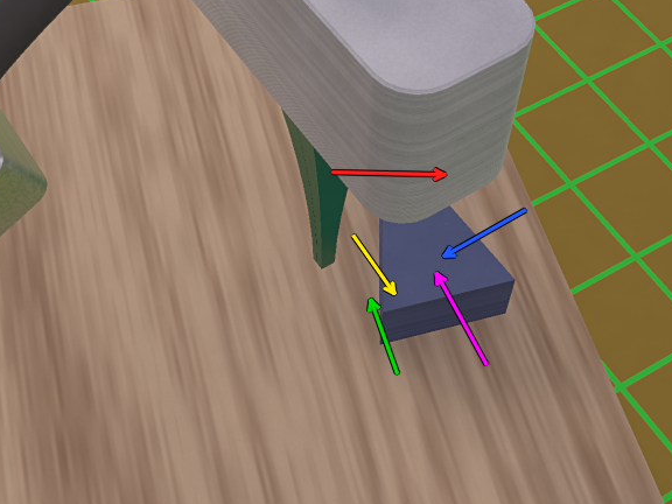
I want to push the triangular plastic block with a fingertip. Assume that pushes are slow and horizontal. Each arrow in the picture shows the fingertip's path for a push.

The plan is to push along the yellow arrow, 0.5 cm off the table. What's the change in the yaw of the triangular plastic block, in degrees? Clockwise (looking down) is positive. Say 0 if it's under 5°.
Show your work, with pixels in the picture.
The push goes from (353, 236) to (394, 293).
In the picture, it goes mostly down.
The center of mass is at (422, 254). Projected to the push's height, it's at (421, 264).
The push's line passes left of the center of mass.
Pushing down, left of the center of mass, turns it counterclockwise.
Answer: -14
